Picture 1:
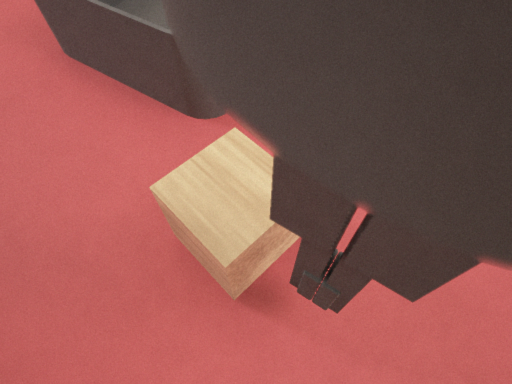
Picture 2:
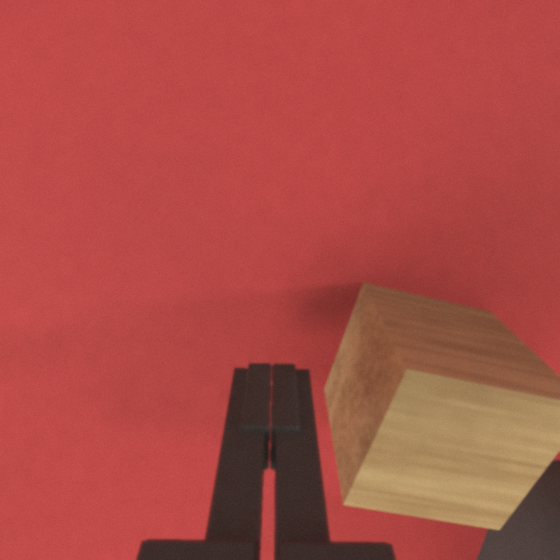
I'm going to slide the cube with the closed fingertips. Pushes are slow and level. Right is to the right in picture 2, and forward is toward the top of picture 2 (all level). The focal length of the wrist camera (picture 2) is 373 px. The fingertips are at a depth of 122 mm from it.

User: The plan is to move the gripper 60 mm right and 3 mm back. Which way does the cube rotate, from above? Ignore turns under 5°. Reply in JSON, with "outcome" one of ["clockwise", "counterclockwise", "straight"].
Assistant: {"outcome": "clockwise"}
